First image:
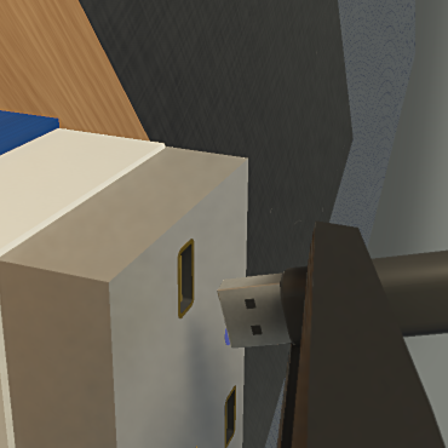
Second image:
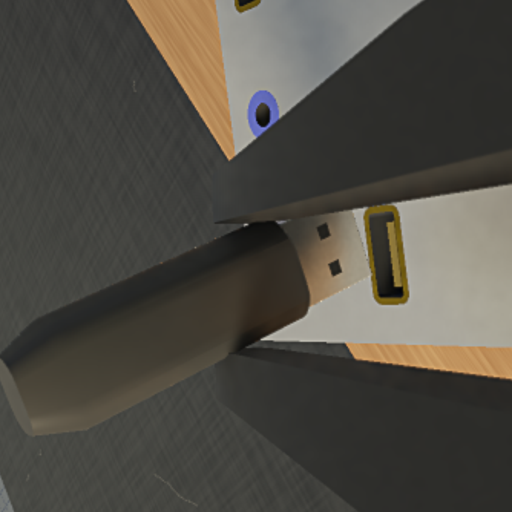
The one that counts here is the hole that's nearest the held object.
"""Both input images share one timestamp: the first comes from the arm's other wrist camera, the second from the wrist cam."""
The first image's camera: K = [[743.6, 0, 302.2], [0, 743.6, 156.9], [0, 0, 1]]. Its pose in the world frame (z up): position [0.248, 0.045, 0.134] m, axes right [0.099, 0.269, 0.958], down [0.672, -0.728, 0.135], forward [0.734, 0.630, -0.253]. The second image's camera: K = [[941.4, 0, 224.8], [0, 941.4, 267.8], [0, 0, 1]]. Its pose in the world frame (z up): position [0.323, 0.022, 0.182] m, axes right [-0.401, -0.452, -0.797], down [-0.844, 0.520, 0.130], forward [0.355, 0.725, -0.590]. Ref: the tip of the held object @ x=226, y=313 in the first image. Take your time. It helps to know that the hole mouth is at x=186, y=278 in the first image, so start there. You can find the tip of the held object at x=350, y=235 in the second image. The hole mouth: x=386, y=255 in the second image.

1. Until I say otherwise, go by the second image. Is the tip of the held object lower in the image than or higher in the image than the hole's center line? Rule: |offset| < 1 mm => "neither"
Higher
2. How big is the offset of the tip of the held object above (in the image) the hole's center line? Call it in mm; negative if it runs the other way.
4
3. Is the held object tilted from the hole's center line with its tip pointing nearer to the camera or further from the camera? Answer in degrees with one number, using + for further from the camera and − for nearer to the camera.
-8.1
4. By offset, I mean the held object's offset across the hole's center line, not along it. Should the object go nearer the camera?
No
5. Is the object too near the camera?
Yes
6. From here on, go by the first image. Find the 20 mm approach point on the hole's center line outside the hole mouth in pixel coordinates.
x=286, y=297
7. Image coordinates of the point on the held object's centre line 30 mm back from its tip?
x=388, y=297
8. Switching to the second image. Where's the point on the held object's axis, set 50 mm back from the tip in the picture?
x=26, y=390
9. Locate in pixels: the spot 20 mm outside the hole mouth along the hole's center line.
x=283, y=273
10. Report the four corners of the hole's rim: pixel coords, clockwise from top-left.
x=367, y=214, x=393, y=210, x=404, y=297, x=378, y=298
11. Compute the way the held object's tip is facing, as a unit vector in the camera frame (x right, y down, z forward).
[0.81, -0.37, 0.46]
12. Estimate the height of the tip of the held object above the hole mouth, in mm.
10 mm
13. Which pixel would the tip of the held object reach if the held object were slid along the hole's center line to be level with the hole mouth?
x=398, y=227
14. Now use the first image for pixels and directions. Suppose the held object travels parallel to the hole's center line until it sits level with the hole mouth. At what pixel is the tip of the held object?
x=179, y=304
